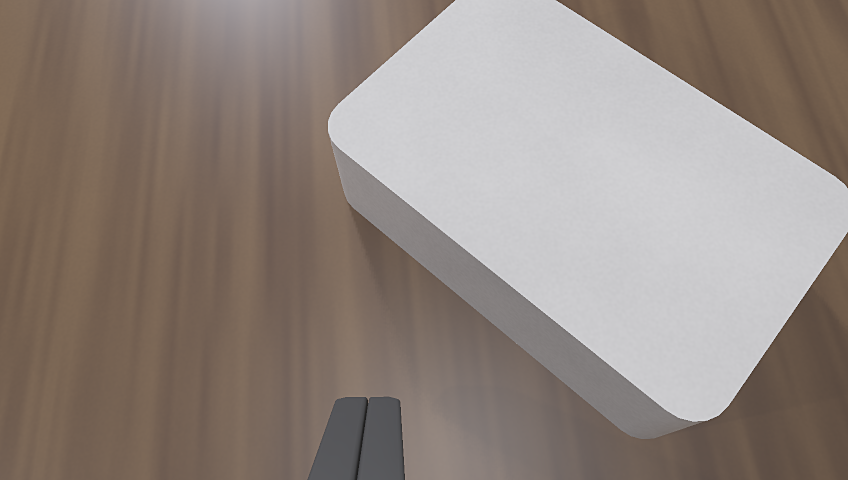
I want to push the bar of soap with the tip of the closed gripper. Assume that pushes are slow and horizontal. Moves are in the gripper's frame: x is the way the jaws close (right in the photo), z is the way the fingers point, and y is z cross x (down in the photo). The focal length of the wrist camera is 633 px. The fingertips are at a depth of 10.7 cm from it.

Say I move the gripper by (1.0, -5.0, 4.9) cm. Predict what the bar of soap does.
It slides, and turns clockwise by about 35° (seen from above).
